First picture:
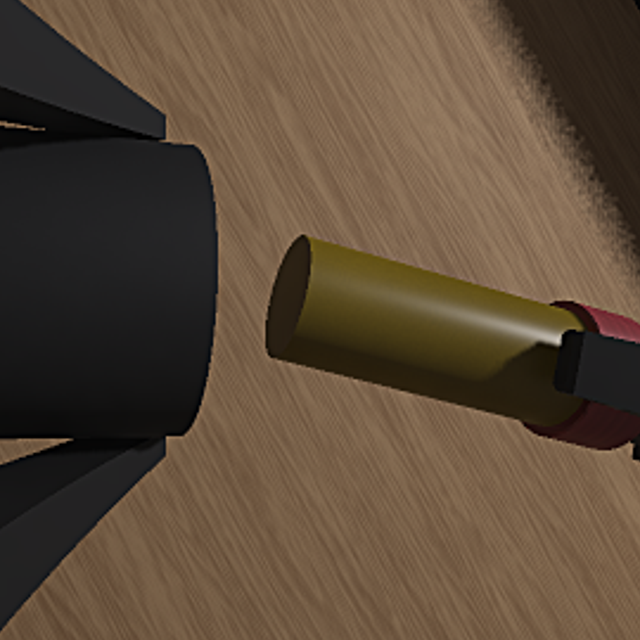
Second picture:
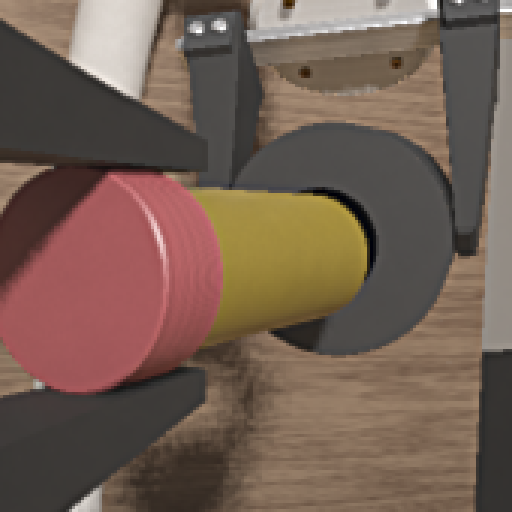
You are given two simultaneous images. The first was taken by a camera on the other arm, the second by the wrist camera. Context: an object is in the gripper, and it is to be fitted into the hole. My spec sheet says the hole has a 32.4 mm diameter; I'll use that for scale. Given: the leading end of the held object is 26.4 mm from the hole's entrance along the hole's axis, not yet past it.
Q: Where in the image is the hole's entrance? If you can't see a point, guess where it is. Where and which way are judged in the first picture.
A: (180, 302)

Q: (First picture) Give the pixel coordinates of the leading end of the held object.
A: (286, 295)

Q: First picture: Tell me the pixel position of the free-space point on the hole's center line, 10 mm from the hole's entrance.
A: (221, 303)

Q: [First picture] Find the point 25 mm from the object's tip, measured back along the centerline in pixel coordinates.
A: (380, 321)

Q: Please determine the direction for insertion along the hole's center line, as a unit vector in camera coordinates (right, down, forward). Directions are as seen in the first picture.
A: [-0.96, -0.06, -0.26]

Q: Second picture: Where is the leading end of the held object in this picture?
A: (310, 256)

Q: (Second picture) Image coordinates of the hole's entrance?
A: (320, 244)

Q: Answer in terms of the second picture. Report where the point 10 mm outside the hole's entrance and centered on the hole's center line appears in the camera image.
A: (313, 248)

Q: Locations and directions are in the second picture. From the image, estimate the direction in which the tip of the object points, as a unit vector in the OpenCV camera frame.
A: [0.44, 0.00, 0.90]

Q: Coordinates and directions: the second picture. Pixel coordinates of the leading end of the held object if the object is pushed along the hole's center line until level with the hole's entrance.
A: (329, 244)

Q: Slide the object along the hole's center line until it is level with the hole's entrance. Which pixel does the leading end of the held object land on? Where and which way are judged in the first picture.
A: (180, 291)

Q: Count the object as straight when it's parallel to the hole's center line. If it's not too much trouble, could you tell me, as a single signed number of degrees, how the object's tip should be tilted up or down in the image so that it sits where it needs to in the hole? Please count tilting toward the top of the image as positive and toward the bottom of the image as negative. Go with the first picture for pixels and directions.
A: -12°

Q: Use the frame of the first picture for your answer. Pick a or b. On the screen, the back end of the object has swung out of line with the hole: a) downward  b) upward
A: a

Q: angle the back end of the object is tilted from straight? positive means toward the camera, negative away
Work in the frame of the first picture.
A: +5°

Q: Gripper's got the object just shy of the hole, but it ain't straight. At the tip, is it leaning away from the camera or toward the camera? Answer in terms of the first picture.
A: Away

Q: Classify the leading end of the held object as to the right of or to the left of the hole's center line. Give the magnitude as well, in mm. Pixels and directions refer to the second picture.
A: 2 mm right

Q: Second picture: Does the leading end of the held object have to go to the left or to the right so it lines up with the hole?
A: Left

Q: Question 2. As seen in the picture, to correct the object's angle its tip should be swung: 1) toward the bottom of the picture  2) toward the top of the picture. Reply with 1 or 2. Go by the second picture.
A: 2

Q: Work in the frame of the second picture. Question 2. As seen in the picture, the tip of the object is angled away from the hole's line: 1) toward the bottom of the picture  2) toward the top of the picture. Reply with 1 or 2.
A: 1
